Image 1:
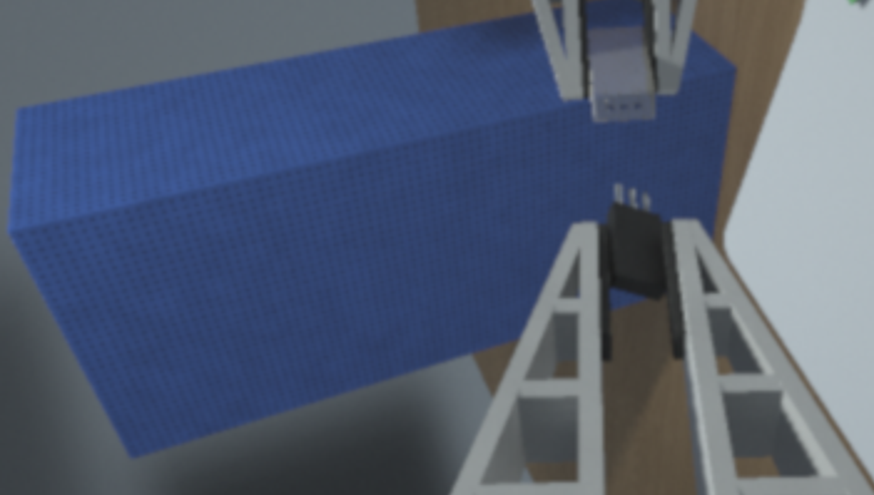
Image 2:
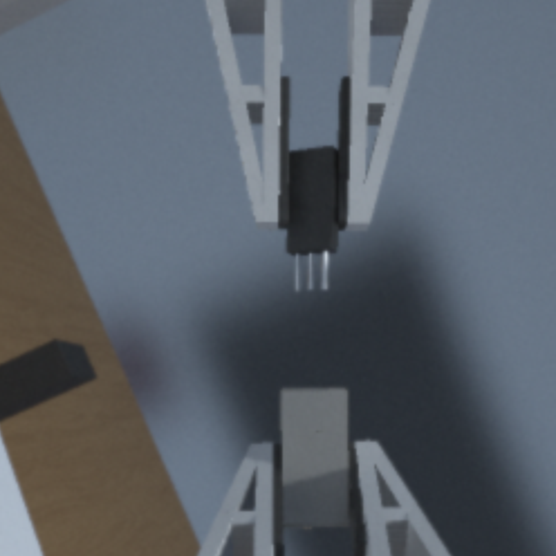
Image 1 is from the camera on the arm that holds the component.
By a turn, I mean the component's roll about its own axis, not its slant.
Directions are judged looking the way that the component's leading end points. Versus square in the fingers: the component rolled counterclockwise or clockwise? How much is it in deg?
clockwise, 24°

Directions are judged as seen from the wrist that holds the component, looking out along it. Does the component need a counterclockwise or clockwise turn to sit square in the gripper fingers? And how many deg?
counterclockwise, 24°
